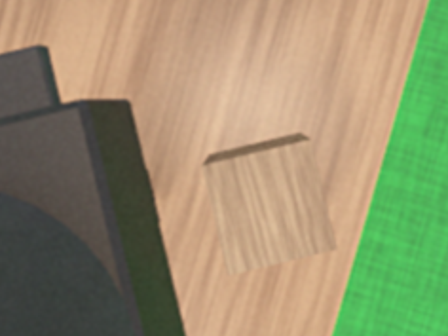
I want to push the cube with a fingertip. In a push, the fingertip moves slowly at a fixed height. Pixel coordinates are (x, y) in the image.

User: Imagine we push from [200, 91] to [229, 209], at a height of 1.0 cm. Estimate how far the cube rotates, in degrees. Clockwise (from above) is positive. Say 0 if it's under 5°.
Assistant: -44
